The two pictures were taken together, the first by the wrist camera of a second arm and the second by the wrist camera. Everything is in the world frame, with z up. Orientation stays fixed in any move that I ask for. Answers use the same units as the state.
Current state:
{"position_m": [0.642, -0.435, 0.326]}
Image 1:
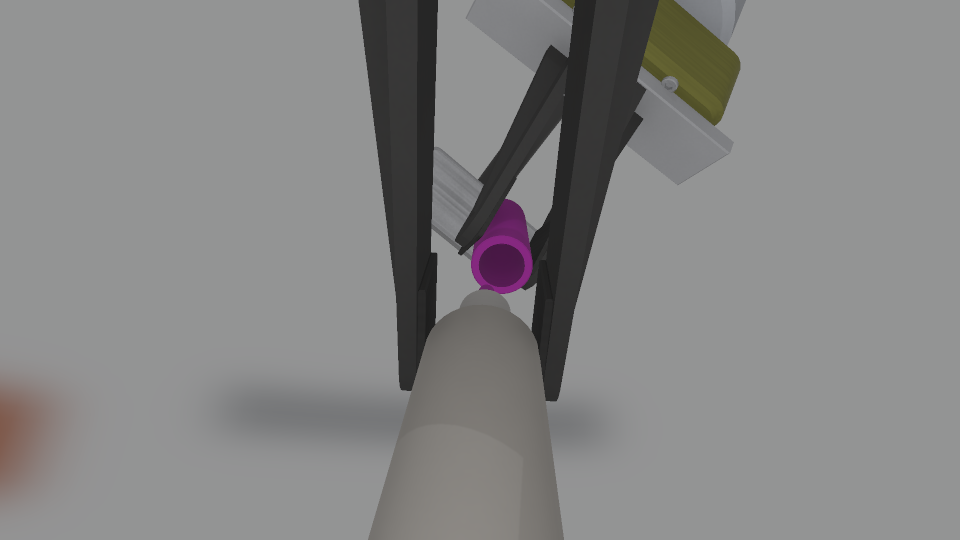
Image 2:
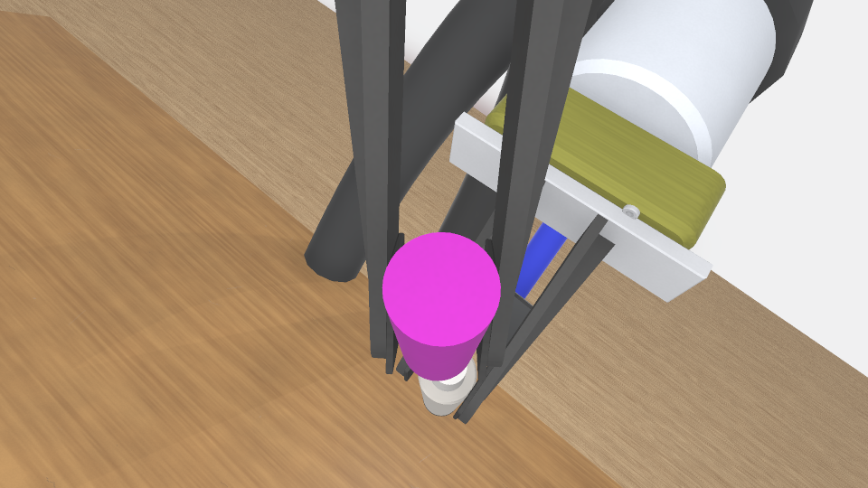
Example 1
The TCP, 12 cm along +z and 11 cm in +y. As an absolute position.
[0.642, -0.325, 0.446]
